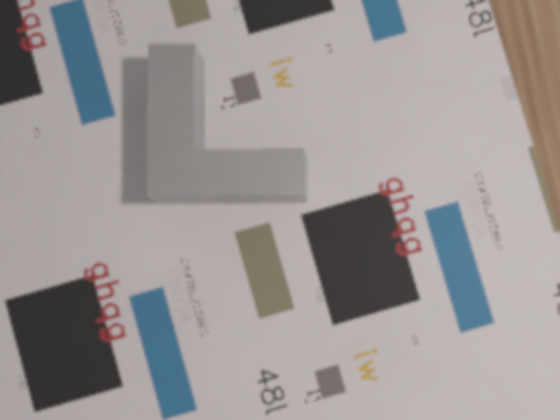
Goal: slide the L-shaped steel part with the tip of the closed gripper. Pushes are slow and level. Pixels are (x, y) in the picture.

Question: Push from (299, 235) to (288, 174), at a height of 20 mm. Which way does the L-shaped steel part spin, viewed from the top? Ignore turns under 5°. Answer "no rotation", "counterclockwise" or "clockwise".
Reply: counterclockwise
